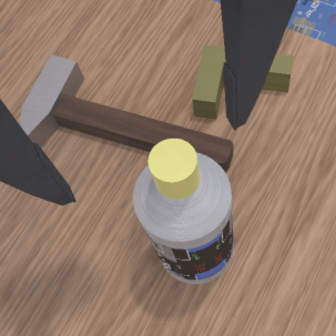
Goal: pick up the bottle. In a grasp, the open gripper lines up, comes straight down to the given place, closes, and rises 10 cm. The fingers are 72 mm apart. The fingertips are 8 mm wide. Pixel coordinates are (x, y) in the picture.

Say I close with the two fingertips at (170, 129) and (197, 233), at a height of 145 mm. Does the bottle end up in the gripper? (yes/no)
yes
